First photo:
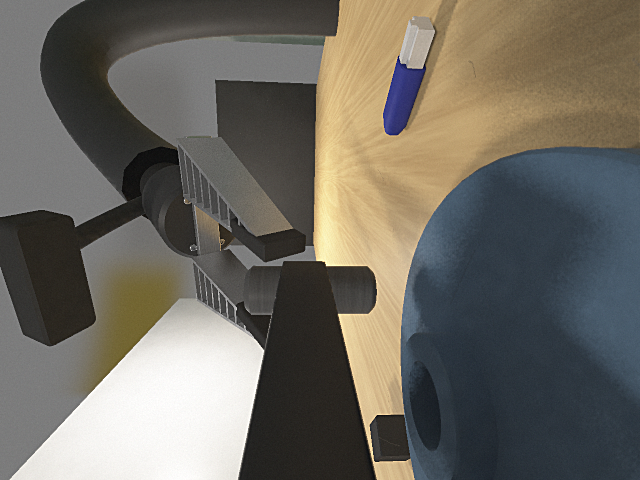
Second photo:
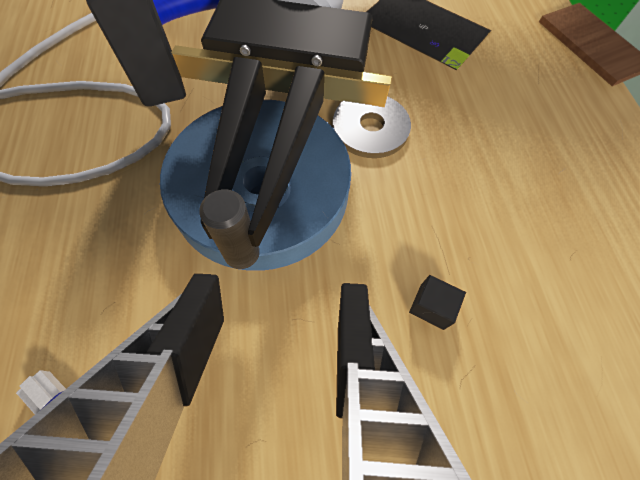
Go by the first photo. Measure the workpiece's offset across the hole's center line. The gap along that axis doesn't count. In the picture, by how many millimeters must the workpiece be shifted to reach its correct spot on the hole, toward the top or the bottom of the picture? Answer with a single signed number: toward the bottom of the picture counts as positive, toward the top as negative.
+29 mm
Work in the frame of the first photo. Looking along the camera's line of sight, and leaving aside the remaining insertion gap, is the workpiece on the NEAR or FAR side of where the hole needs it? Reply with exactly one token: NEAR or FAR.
FAR
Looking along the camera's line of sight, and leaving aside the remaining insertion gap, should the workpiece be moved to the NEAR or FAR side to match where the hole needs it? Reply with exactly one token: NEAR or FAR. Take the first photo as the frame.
NEAR
